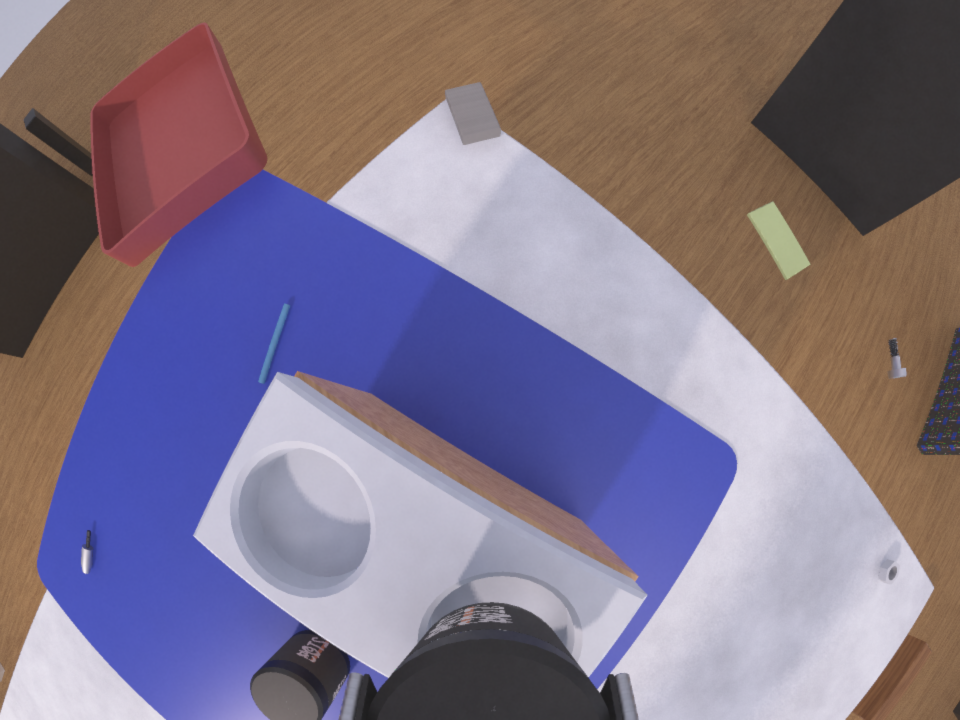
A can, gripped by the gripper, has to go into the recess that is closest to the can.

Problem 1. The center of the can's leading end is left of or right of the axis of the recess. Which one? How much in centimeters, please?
0.29 cm left
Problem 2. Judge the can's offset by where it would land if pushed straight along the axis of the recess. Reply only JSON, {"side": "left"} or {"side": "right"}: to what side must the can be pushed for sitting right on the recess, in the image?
{"side": "right"}
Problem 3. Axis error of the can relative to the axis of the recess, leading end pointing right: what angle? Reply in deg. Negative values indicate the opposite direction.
0
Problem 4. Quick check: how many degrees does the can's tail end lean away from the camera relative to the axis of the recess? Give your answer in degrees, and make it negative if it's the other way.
-15
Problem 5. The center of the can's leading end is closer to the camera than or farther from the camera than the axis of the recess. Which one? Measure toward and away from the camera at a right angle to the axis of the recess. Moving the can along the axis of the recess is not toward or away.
Farther
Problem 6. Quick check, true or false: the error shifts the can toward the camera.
False
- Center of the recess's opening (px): [500, 646]
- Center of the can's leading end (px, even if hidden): [490, 671]
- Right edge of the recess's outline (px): [575, 641]
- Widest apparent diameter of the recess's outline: 151 px
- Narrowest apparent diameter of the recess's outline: 125 px
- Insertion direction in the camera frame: [0.02, 0.15, 0.99]
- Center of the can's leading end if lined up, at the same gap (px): [501, 662]
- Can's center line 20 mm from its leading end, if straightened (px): [490, 713]
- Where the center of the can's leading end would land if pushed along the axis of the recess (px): [490, 654]
